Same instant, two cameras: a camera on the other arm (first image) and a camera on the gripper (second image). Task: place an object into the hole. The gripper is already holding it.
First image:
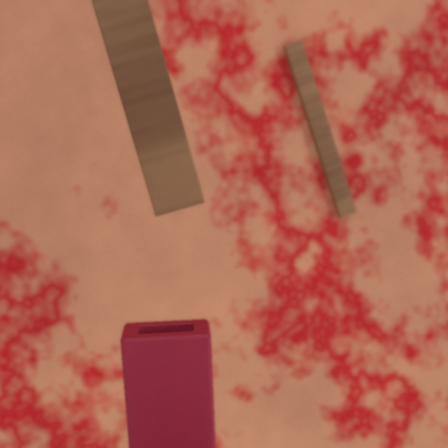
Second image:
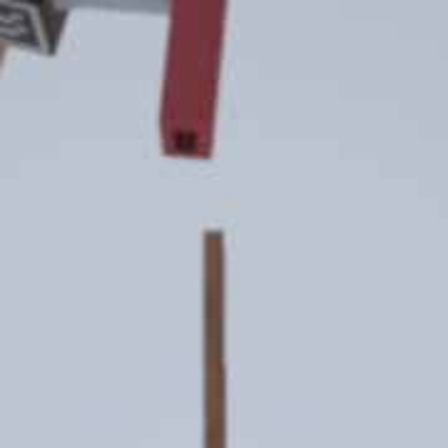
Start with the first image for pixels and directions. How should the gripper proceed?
Swing the object's tail end 13 deg right and 6 deg towards the camera, pivoting on its tip. Move the object 3.1 mm left and 6.2 mm towards the camera. Then slide it straight in.
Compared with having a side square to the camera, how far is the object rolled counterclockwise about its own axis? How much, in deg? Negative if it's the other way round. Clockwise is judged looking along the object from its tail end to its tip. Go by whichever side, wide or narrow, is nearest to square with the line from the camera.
-2
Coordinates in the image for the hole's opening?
[165, 328]
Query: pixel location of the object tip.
[180, 209]
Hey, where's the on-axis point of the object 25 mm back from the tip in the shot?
[129, 34]
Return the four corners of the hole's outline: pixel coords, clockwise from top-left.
[138, 325], [193, 323], [193, 330], [137, 333]
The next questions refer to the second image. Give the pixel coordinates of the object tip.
[213, 243]
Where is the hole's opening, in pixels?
[185, 142]
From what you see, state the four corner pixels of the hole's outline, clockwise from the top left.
[172, 129], [197, 131], [198, 154], [174, 152]
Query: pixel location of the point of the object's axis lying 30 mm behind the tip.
[214, 402]
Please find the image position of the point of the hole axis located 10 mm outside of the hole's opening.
[179, 198]
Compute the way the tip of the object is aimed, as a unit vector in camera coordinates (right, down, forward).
[0.00, -0.93, 0.37]
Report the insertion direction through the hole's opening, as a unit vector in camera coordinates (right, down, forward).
[0.10, -0.99, 0.14]
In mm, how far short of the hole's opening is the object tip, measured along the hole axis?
16.1 mm
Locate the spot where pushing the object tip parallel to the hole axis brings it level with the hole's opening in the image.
[222, 153]
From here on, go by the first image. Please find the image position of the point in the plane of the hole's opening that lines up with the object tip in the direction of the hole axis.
[186, 315]
